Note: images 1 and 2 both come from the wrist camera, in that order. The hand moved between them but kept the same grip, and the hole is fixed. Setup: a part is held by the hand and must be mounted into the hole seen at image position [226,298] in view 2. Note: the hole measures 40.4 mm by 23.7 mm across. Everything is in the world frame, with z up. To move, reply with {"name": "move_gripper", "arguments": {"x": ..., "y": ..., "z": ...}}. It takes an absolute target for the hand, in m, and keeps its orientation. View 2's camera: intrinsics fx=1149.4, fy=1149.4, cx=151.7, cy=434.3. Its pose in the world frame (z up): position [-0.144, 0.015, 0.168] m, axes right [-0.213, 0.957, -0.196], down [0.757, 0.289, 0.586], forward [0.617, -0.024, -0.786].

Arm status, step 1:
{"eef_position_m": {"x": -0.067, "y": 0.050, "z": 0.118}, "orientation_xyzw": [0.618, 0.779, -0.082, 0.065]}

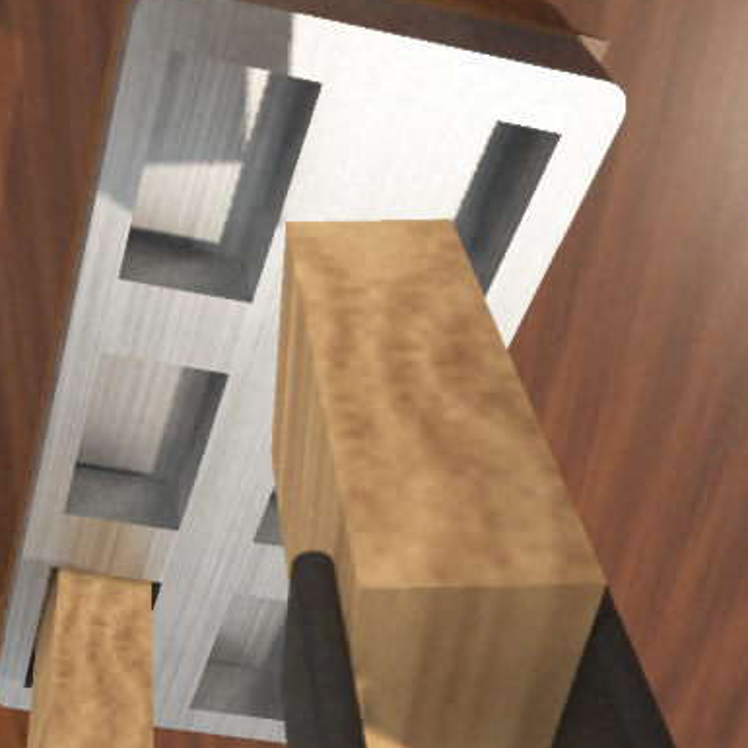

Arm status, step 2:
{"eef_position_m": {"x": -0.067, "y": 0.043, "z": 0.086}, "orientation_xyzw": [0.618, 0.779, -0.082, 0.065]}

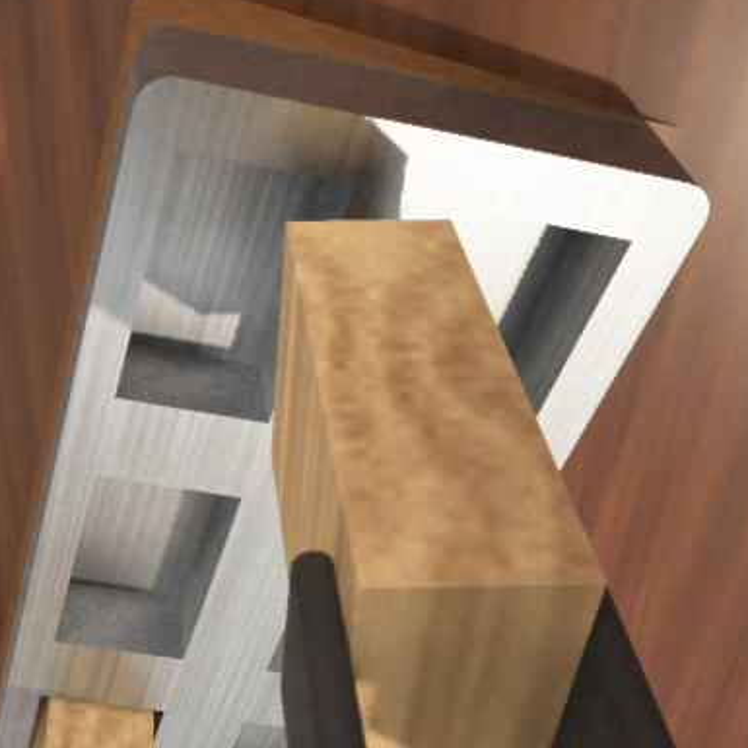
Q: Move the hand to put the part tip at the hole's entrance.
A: {"name": "move_gripper", "arguments": {"x": -0.064, "y": 0.025, "z": 0.079}}
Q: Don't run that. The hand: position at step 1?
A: {"x": -0.067, "y": 0.050, "z": 0.118}
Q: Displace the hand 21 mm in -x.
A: {"name": "move_gripper", "arguments": {"x": -0.088, "y": 0.043, "z": 0.086}}
